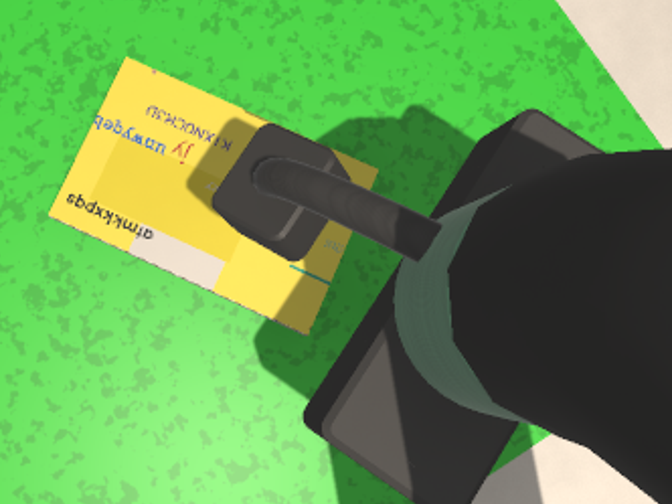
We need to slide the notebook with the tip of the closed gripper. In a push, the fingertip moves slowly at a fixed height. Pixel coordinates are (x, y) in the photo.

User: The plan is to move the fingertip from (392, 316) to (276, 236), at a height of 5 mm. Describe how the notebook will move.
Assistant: It slides along with almost no turn.
